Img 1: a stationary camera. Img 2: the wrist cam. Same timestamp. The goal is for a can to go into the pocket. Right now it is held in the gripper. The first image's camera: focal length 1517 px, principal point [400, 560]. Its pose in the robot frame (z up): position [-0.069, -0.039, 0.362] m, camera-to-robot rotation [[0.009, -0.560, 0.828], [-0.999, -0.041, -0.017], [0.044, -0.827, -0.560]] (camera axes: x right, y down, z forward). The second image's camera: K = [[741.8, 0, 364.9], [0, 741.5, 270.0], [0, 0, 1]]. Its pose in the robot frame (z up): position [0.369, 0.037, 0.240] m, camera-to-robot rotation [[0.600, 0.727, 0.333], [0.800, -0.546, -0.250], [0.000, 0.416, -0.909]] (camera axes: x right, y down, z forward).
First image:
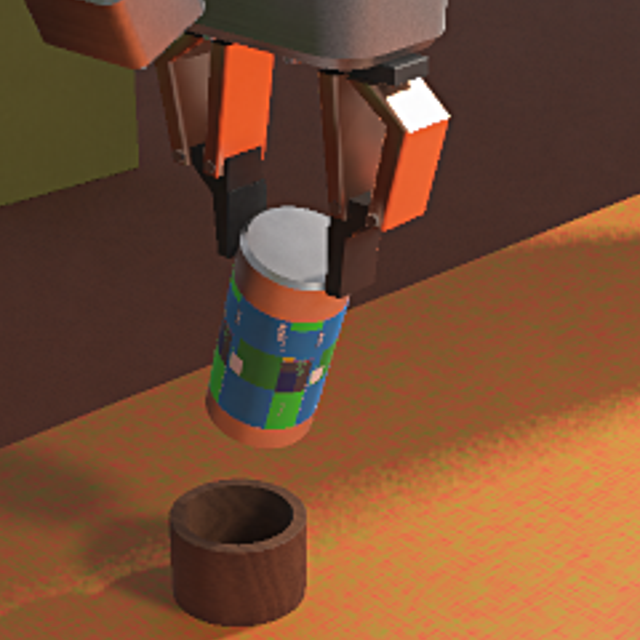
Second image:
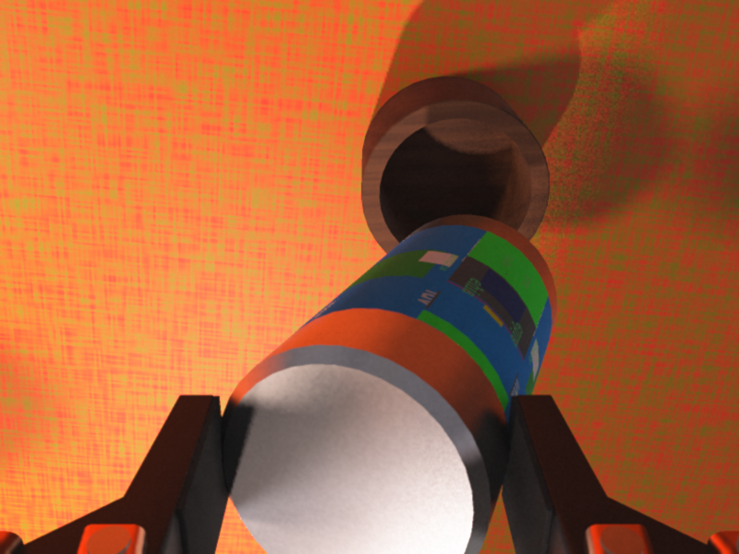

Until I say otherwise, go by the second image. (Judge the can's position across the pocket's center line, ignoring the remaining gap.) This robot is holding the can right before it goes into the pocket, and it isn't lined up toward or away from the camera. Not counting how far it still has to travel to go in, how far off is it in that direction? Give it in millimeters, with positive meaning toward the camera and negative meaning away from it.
-11.4 mm

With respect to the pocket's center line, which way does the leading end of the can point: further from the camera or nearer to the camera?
further

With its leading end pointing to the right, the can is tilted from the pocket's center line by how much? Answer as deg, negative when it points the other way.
16.7

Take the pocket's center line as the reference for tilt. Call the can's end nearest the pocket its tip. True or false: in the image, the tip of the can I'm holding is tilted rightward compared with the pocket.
True

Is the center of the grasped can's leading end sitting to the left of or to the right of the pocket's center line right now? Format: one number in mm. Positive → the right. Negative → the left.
-4.4
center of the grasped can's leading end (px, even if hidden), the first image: [258, 410]
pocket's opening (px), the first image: [238, 514]
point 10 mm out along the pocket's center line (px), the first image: [237, 492]
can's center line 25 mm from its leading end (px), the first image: [270, 365]
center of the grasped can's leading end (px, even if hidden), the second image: [469, 296]
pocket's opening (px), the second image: [455, 194]
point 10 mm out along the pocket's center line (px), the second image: [459, 205]
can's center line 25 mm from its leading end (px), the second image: [444, 333]
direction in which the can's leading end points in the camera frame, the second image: [0.34, -0.29, 0.89]
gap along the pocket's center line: 41.8 mm
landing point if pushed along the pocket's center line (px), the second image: [451, 233]
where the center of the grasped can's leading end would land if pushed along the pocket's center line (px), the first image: [259, 502]

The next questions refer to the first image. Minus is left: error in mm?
8.6 mm

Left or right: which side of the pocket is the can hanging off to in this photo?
right
